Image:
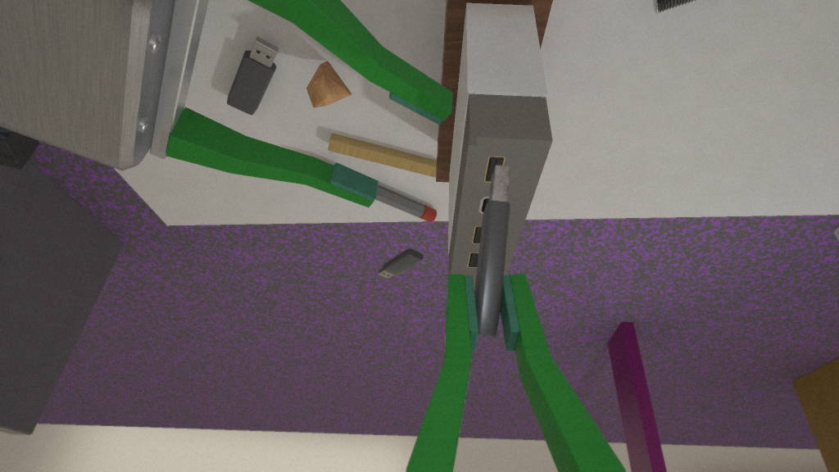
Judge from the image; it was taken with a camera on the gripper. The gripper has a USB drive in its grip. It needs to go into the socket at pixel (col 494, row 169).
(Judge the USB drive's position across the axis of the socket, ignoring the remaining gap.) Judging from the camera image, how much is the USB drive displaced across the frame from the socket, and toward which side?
2 mm toward the right
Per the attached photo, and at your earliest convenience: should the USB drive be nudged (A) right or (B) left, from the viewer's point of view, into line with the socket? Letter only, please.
B
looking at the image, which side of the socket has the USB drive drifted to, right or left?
right
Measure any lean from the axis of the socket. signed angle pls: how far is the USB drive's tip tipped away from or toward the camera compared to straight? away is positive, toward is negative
-22°
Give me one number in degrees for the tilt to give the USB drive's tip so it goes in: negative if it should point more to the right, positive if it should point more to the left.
+9°
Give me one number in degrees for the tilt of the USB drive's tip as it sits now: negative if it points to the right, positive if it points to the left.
-9°
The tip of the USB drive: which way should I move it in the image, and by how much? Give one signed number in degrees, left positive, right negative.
9°
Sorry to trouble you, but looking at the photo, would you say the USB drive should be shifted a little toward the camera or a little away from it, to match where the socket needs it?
away
